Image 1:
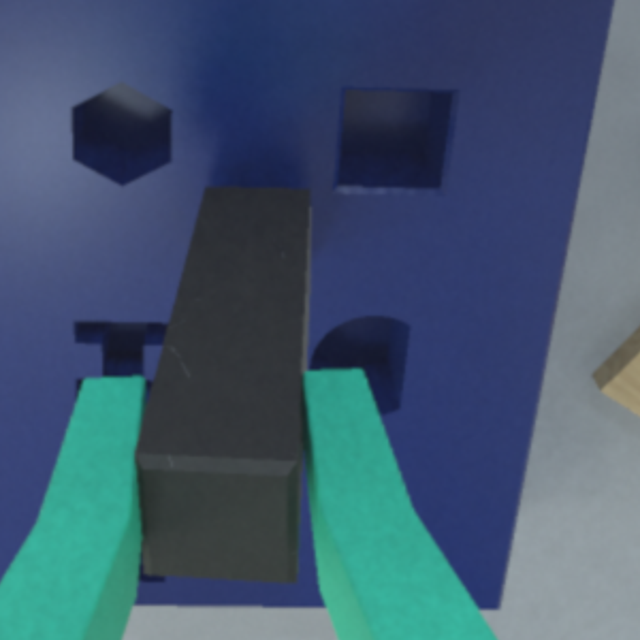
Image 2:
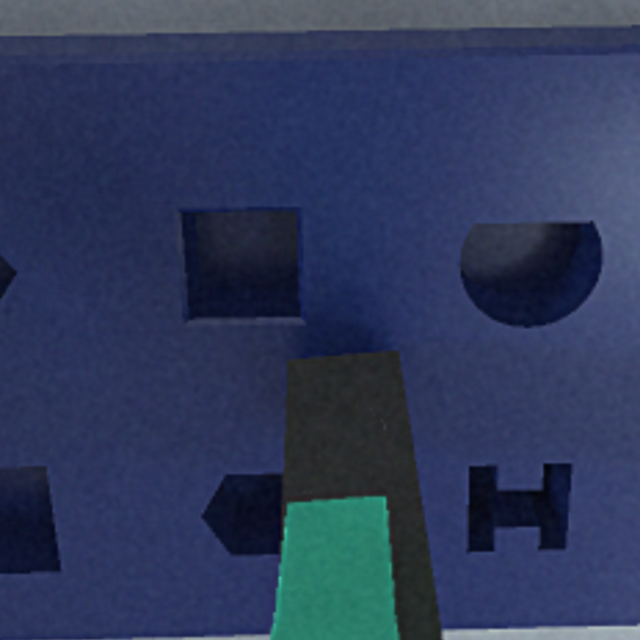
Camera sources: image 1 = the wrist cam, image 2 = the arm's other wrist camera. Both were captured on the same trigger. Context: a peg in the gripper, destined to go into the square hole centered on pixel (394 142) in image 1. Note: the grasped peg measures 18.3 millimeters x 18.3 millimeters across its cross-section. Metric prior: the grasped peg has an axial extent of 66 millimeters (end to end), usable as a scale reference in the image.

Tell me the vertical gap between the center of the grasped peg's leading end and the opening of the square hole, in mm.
2.1
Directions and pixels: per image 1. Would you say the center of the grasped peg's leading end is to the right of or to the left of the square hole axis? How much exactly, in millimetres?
26.7 mm left
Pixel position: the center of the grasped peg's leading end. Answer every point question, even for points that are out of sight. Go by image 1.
(259,230)
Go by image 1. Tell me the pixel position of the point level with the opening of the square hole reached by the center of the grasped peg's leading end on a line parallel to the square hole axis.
(258,224)
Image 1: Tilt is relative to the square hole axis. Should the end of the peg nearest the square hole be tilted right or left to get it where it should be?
left
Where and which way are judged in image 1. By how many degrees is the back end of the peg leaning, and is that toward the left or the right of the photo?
7°, toward the left.
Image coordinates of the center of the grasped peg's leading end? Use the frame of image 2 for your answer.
(347,397)
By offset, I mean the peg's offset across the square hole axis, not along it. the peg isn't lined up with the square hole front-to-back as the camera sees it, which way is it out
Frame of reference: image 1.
back, away from the camera
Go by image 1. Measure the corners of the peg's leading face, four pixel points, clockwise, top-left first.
(212,189), (304,191), (304,270), (215,267)
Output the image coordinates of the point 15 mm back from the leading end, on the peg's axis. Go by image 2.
(350,451)
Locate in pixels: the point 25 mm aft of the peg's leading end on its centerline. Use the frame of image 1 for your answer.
(247,314)
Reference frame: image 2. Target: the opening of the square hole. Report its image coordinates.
(241,267)
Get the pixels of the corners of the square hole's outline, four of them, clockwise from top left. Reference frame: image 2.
(179,214), (296,212), (300,319), (188,321)
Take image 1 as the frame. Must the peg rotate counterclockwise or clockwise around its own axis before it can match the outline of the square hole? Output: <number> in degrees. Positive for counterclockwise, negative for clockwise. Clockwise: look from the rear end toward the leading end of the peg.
-4
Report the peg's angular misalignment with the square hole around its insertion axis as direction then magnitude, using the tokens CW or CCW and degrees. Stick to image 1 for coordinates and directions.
CCW 4
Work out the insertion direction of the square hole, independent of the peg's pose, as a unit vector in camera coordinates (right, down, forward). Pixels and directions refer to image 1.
[-0.02, -0.36, 0.93]
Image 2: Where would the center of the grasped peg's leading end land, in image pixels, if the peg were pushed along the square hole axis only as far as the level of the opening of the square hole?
(347,391)
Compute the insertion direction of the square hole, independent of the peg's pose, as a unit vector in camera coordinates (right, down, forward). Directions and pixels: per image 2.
[-0.02, -0.36, 0.93]
